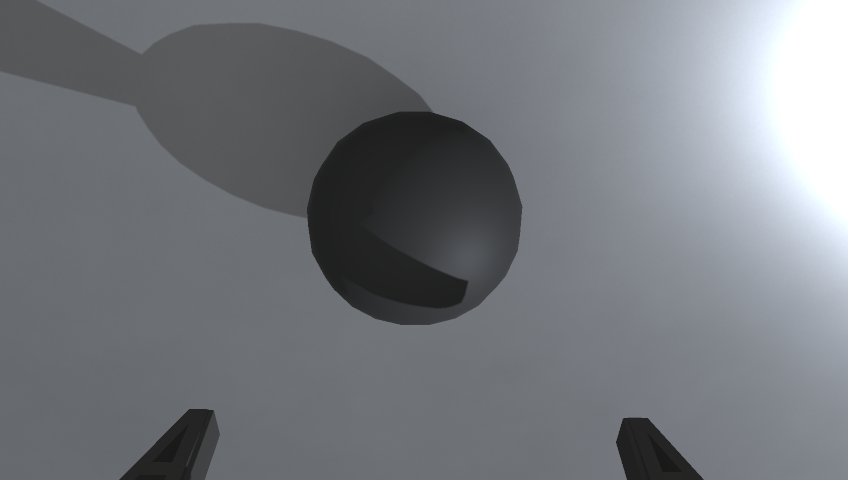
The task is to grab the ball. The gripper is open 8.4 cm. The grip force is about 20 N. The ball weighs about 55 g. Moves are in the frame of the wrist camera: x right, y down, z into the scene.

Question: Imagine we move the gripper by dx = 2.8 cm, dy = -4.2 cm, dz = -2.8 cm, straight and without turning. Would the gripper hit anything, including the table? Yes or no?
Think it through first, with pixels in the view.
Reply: Path of the gripper's tip: [418, 425] to [585, 223]
Height above the table: 8.2 cm to 8.2 cm
Nothing is in the way.
Answer: No
